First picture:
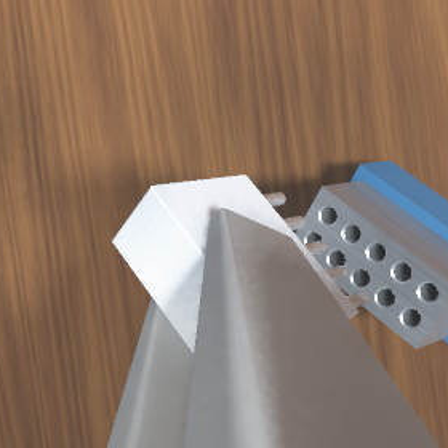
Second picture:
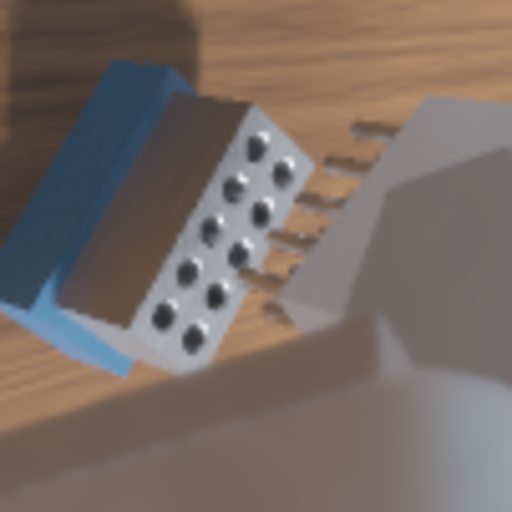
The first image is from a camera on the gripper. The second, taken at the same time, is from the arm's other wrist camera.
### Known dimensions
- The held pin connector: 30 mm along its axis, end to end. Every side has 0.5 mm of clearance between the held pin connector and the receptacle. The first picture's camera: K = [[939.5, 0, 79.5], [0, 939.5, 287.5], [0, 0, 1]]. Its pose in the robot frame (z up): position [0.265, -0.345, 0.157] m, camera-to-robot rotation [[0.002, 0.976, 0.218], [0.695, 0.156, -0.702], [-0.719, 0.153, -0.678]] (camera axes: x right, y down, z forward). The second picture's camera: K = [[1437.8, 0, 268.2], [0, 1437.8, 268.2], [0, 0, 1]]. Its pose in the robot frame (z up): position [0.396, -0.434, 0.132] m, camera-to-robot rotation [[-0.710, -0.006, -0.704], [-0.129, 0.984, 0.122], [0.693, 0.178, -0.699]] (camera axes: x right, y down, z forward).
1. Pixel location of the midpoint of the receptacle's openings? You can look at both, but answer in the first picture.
(368, 265)

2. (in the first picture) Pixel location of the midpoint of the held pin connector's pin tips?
(310, 258)

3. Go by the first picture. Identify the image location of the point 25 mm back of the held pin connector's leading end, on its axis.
(207, 282)

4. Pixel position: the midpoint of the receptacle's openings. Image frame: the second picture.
(226, 243)

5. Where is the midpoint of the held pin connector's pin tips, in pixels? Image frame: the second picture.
(313, 218)

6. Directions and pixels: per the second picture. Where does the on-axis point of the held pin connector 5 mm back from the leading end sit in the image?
(349, 225)

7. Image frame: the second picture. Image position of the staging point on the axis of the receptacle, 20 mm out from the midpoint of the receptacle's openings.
(367, 278)

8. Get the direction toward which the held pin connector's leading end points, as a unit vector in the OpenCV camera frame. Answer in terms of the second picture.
[-0.69, -0.17, 0.70]

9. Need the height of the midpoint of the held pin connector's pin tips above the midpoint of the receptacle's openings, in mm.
10 mm

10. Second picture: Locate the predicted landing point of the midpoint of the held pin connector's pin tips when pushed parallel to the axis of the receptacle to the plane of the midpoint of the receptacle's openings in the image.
(245, 203)

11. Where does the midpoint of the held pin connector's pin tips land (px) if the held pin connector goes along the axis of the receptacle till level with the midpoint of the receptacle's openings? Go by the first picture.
(344, 249)

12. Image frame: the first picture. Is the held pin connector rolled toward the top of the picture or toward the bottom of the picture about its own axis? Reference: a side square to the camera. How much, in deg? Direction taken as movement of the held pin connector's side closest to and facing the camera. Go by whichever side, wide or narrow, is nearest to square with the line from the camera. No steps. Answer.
Up, 30°

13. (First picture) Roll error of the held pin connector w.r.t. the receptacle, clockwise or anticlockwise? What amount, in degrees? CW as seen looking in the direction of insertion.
Clockwise, 12°

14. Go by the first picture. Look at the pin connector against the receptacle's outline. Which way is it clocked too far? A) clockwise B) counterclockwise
A

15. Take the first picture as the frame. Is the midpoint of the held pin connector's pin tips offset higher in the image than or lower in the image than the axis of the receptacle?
Higher

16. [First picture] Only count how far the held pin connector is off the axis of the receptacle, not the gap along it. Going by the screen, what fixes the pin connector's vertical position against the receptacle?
Bring it lower

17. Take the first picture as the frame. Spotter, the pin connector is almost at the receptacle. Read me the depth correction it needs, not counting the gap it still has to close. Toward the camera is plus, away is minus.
+3 mm

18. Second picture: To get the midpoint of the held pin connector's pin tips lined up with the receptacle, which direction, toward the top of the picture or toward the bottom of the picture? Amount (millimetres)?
Down, 4 mm

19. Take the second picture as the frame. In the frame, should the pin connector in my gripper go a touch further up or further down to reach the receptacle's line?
down
